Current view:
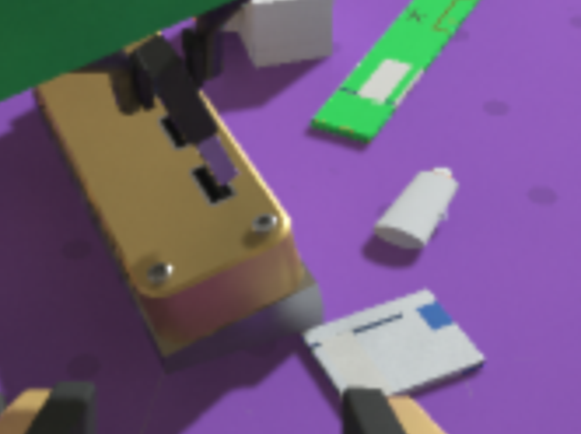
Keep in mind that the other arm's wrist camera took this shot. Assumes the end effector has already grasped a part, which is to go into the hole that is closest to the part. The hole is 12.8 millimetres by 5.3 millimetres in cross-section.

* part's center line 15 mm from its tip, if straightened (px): [203, 112]
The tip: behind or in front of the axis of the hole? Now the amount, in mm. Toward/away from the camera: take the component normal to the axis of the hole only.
6.9 mm in front
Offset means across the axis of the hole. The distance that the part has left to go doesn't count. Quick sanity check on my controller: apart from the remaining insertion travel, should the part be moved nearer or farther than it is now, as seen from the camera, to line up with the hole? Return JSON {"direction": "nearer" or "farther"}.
{"direction": "farther"}
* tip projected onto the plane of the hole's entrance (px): [231, 199]
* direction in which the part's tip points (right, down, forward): [0.41, 0.65, 0.64]
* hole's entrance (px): [212, 182]
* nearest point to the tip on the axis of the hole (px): [202, 151]
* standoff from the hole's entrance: 9.1 mm
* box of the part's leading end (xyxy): [203, 149, 240, 187]
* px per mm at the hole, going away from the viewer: 3.0
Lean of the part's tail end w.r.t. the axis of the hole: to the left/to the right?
left
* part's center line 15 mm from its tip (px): [189, 113]
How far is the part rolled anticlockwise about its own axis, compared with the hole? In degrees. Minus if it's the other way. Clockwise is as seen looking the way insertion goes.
0
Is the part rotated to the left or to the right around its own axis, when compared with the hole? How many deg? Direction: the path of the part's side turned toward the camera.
0°
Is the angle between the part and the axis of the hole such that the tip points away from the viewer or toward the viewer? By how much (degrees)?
7° toward
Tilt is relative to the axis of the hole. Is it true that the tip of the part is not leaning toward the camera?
No
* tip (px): [221, 168]
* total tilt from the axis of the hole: 12°
